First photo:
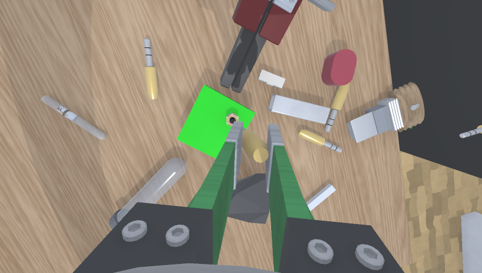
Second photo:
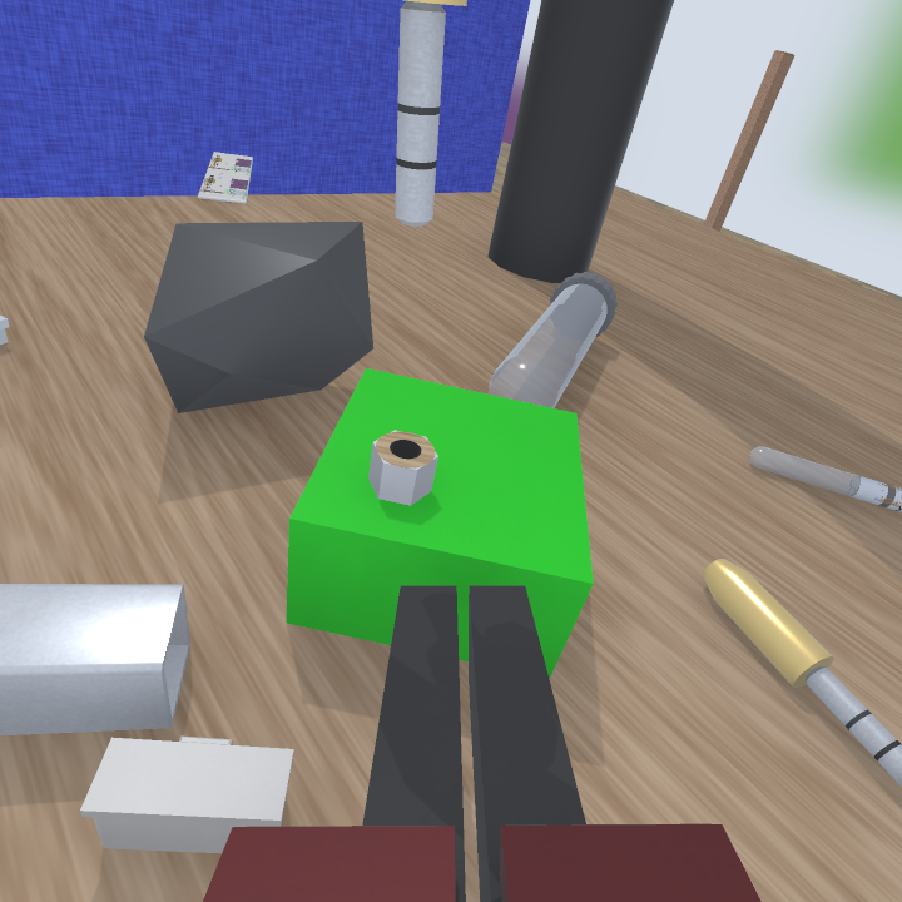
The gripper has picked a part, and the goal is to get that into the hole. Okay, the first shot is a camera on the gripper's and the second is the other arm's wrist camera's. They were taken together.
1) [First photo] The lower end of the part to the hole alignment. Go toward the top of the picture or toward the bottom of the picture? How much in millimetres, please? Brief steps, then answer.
Leading end at (240, 129), hole at (232, 120)
Gap along the axis ≈ 47.8 mm
Pushed straight in, it lands at (237, 120)
Its miss has a component of 0.6 px toward the bottom of the picture
Scale that way ≈ 0.95 px/mm
Offset = 0.6 / 0.95 = 0.6 mm
Answer: up, 0.6 mm

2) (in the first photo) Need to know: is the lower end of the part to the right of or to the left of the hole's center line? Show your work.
Leading end at (240, 129), hole at (232, 120)
Gap along the axis ≈ 47.8 mm
Pushed straight in, it lands at (237, 120)
Its miss has a component of 4.8 px right
Scale that way ≈ 0.95 px/mm
Offset = 4.8 / 0.95 = 5.1 mm
Answer: right

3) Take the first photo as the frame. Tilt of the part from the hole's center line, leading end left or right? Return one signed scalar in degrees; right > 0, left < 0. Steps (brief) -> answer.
Leading end at (240, 129)
50 mm back along its center line: (254, 146)
If it were straight, that would be at (245, 145)
The difference has a component of 8.4 px right
At about 1.75 px/mm, that's 8.4 / 1.75 = 4.8 mm
Its tail end leans asin(4.8 / 50) = 6° that way, so its leading end points left
Answer: -6
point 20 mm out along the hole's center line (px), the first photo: (233, 123)
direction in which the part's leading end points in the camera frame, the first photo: [-0.16, -0.23, 0.96]
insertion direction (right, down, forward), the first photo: [-0.07, -0.22, 0.97]
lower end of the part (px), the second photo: (413, 222)
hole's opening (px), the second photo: (405, 449)
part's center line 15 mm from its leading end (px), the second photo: (418, 122)
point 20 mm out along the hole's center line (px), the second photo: (419, 367)
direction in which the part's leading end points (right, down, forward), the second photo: [-0.08, 0.80, 0.60]
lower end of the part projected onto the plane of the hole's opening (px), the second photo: (382, 449)
